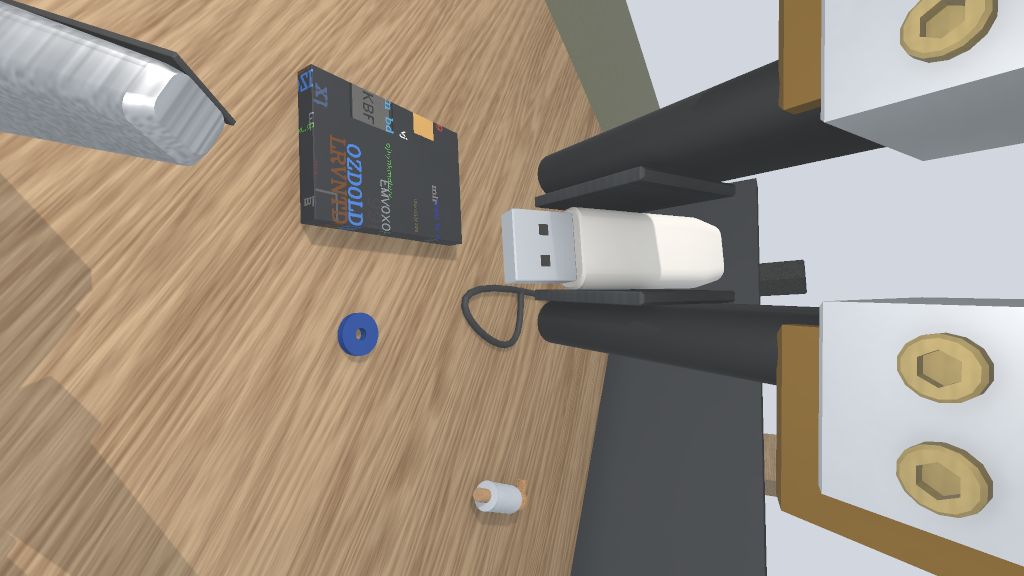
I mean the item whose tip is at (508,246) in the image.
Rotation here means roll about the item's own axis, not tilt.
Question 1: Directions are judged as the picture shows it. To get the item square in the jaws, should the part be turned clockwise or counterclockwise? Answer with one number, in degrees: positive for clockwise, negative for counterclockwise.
6
